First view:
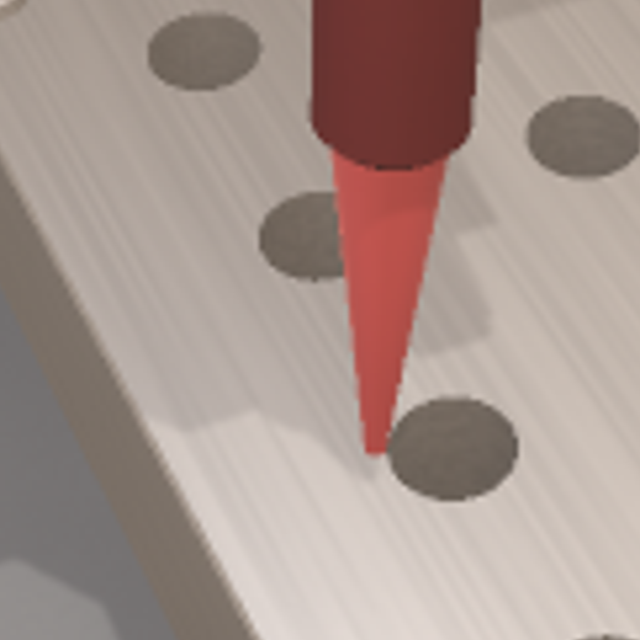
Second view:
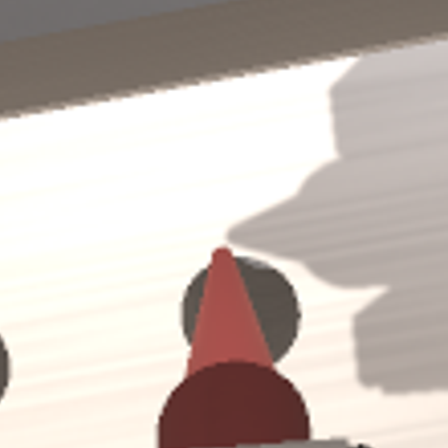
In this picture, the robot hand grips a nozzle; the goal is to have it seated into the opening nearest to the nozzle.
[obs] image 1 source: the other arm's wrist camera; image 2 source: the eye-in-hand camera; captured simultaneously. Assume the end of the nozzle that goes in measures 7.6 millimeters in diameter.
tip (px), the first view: (375, 449)
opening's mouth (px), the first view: (452, 448)
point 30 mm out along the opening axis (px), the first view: (439, 141)
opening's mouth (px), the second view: (240, 315)
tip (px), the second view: (222, 255)
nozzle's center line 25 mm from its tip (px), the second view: (232, 414)
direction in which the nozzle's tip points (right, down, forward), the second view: [-0.12, -0.21, 0.97]
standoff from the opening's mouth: 3 mm
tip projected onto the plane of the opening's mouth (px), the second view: (227, 242)
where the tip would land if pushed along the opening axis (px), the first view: (377, 478)

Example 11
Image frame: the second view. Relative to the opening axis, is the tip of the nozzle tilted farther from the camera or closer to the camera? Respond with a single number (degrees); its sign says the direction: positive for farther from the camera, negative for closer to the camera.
-4

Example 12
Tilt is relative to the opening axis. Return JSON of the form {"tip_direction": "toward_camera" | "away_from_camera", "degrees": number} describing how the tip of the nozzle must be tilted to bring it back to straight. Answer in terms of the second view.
{"tip_direction": "away_from_camera", "degrees": 4}

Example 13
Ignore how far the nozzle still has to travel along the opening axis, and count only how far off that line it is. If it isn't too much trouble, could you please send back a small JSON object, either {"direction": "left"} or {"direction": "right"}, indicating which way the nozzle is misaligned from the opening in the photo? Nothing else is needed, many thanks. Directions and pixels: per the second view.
{"direction": "left"}

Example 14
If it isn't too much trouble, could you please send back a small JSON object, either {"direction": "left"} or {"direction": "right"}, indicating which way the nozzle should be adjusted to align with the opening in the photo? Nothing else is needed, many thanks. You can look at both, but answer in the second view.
{"direction": "right"}

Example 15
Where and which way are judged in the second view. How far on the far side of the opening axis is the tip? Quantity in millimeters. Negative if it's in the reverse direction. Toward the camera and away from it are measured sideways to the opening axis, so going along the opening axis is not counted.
-5

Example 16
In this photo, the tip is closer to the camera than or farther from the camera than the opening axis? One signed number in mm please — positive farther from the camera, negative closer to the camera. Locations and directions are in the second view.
-5

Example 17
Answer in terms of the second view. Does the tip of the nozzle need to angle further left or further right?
Further right

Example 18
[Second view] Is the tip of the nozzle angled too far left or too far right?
Too far left
